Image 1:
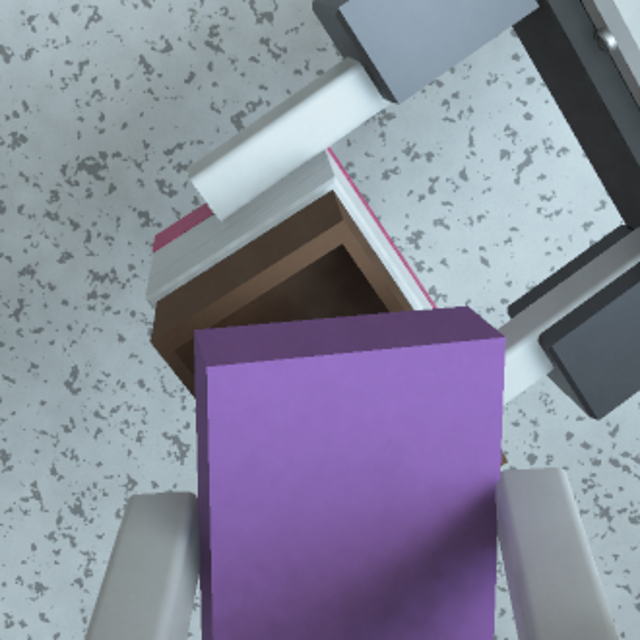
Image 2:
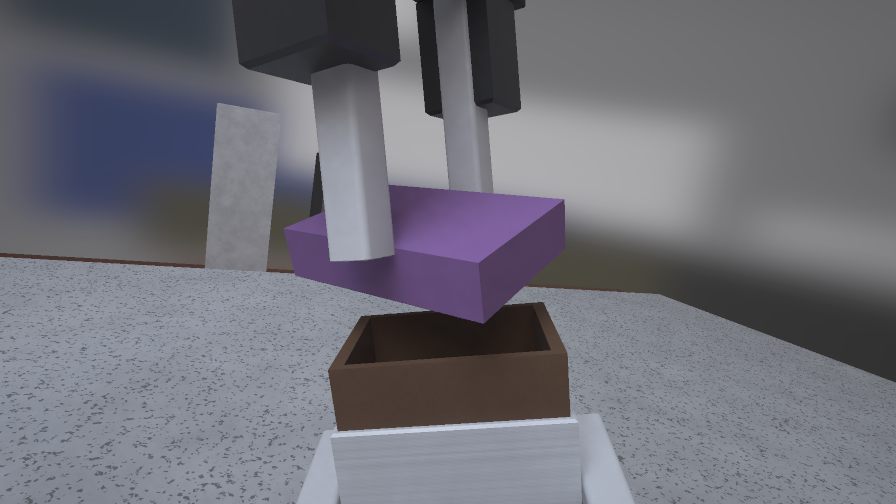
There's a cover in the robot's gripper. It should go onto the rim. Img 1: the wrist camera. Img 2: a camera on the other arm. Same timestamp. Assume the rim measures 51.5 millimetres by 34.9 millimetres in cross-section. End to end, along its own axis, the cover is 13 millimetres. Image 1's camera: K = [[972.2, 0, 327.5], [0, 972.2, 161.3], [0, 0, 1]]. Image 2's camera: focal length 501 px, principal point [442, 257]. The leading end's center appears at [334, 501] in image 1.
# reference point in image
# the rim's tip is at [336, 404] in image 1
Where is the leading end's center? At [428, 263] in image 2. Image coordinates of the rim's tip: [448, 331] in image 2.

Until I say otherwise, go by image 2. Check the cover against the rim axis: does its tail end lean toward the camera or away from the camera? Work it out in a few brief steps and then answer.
If it were straight, the cover would be seen about 77° from end-on
It's seen about 67° from end-on
Its tail end leans 77 - 67 = 10° toward the camera, so its leading end points away from the camera
=> Toward
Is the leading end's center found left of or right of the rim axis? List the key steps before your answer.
Leading end at [428, 263], rim at [448, 331]
Gap along the axis ≈ 16.7 mm
Pushed straight on, it lands at [435, 325]
Its miss has a component of 12.6 px left
Scale that way ≈ 3.96 px/mm
Offset = 12.6 / 3.96 = 3.2 mm
=> Left
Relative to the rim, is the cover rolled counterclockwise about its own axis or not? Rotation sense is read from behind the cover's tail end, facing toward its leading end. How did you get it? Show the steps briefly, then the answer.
Across its leading end, its midline runs from [350, 248] to [529, 282]
Matched to the rim, that would run from [320, 272] to [540, 253]
So it's rolled about 34° clockwise
=> No
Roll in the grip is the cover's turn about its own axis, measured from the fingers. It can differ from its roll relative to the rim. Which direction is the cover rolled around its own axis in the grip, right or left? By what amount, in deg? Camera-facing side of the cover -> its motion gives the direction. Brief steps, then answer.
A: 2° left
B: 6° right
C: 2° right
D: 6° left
Across its leading end, its midline runs from [350, 248] to [529, 282]
Square in the fingers, that would run from [343, 251] to [534, 277]
So it's rolled about 6° left
=> D
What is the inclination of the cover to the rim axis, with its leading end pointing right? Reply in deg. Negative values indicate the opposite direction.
1
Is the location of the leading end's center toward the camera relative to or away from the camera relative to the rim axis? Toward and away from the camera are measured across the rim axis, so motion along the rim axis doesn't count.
Away
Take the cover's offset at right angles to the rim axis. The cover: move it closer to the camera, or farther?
Closer
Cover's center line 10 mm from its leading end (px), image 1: [353, 539]
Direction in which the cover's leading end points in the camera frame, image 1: [-0.26, -0.19, 0.95]
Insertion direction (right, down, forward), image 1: [-0.10, -0.28, 0.95]
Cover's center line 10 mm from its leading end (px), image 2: [423, 225]
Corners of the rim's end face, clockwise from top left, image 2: [361, 316], [543, 301], [567, 353], [327, 370]
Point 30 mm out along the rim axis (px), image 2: [436, 211]
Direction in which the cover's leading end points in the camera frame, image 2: [0.11, 0.91, 0.39]
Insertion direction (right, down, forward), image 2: [0.10, 0.97, 0.22]
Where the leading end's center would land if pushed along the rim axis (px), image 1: [323, 436]
